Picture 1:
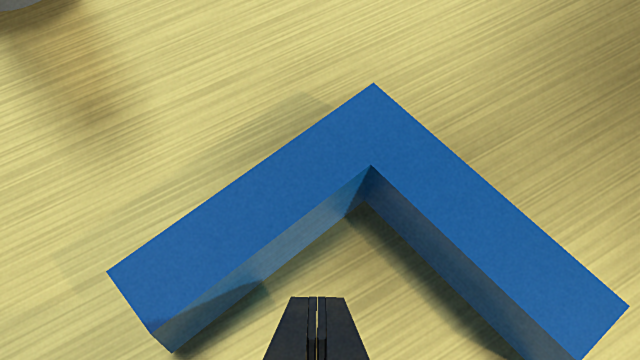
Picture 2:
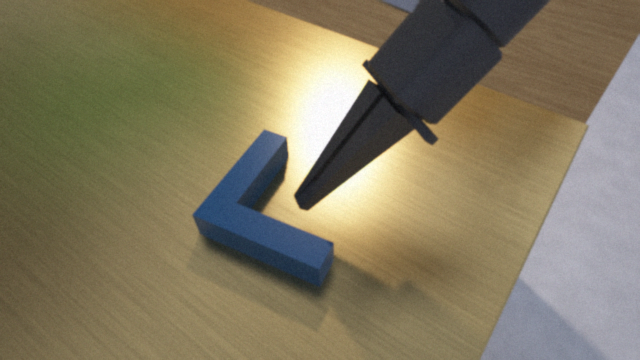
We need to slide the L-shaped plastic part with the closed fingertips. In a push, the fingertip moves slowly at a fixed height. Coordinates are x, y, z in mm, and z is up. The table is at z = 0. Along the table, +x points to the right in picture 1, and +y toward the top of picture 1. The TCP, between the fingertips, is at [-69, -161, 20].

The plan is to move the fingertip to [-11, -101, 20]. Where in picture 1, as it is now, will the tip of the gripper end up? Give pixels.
[489, 134]

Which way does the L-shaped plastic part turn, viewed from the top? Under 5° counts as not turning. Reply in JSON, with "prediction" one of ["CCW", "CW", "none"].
{"prediction": "CCW"}
